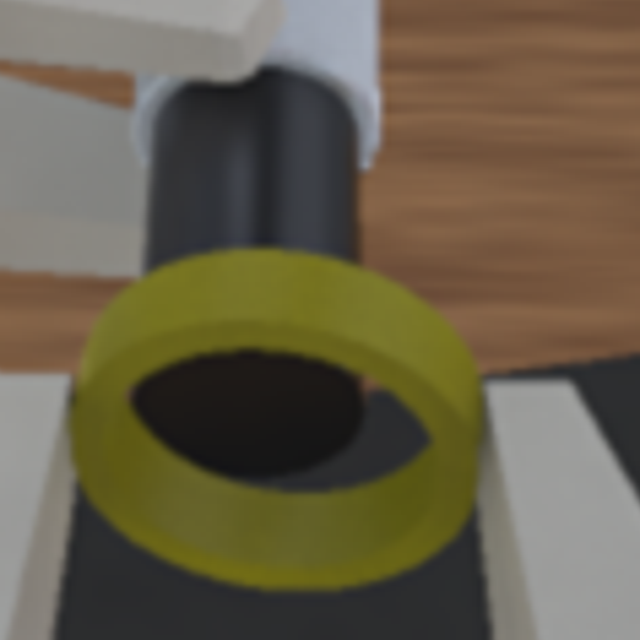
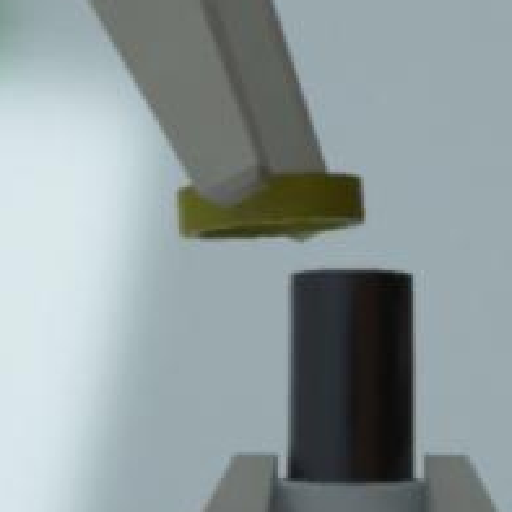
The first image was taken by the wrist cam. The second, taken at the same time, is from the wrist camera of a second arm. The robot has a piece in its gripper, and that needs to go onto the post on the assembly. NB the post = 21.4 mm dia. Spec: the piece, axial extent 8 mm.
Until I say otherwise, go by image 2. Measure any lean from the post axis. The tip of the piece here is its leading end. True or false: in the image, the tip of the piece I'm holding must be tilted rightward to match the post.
False

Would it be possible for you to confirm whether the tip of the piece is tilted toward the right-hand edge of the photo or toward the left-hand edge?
It is tilted toward the right-hand edge.

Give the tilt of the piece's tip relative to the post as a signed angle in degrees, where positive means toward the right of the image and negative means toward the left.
+5°

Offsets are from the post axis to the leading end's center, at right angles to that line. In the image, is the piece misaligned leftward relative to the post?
Yes

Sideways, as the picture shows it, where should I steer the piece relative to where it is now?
Further right

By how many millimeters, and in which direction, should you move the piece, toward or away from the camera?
7.7 mm toward the camera

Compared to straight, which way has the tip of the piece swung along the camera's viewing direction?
Away from the camera

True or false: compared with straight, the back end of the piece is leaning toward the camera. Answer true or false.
true
